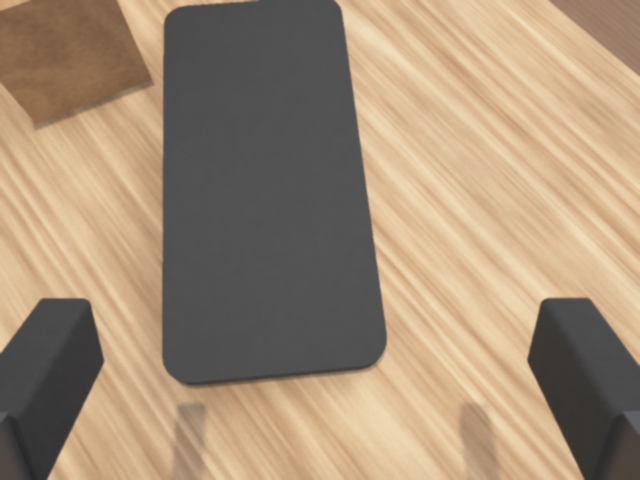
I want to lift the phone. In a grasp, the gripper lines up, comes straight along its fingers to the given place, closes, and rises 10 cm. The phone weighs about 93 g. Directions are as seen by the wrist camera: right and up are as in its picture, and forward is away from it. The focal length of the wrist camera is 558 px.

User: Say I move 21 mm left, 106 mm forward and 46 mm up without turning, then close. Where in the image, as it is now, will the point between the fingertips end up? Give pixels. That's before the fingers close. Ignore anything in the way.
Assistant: (264, 165)

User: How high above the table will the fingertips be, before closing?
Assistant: 10 mm

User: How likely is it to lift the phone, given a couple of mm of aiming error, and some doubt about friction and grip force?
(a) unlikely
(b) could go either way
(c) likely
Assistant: c

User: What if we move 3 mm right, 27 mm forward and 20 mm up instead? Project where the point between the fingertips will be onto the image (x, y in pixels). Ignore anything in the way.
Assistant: (330, 229)

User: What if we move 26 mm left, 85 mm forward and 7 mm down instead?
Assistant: (241, 311)

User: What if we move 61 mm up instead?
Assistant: (316, 15)

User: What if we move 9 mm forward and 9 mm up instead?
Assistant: (316, 280)

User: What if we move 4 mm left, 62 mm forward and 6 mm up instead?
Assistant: (303, 277)

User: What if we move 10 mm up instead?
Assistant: (316, 280)

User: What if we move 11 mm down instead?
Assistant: (316, 389)
